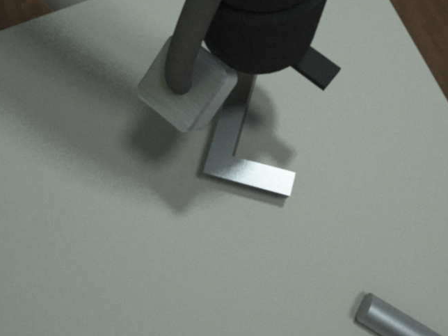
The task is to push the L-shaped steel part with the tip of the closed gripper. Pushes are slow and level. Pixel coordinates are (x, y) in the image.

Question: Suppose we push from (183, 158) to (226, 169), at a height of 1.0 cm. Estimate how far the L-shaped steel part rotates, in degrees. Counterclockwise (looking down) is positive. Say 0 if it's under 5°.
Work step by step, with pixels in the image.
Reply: In the image, it goes mostly right.
The center of mass is at (241, 137).
The push's line passes below the center of mass.
Pushing right, below the center of mass, turns it counterclockwise.
Answer: 19
